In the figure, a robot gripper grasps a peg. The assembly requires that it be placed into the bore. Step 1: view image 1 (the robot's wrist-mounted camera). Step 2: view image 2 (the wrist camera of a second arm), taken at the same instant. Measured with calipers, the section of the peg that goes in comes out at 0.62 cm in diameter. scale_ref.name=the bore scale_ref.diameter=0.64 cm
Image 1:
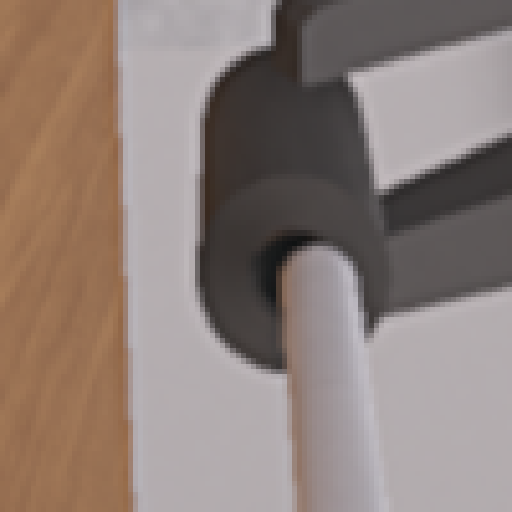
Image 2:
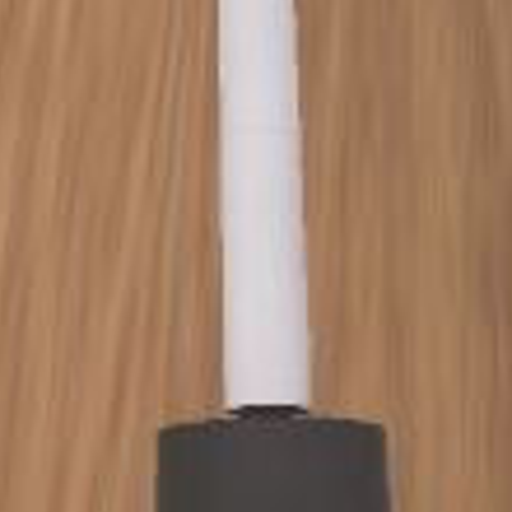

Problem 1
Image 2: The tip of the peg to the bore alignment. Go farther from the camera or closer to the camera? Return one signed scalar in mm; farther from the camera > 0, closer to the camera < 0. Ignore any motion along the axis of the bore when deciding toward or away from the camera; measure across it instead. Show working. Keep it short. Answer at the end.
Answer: Image 2: tip at [268, 410], bore at [270, 432]
Image 1: tip at [318, 284], bore at [292, 275]
Let g be the gap along the axis, d the offset away from image 2's camera, and s the offset to the right in image 2
s ≈ -0.1 mm
In image 2 it looks 1.4 mm out along the axis: 0.99 g - 0.12 d = 1.4
In image 1 it looks 2.1 mm across the axis (right is positive): -1.0 d + 0.09 s = 2.1
Solving: g = 1.2 mm, d = -2.1 mm
=> 2.1
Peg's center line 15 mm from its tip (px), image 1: [329, 391]
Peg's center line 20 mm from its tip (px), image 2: [259, 125]
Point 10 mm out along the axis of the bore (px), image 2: [265, 283]
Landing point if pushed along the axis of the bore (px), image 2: [269, 428]
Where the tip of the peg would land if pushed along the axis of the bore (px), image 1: [317, 276]
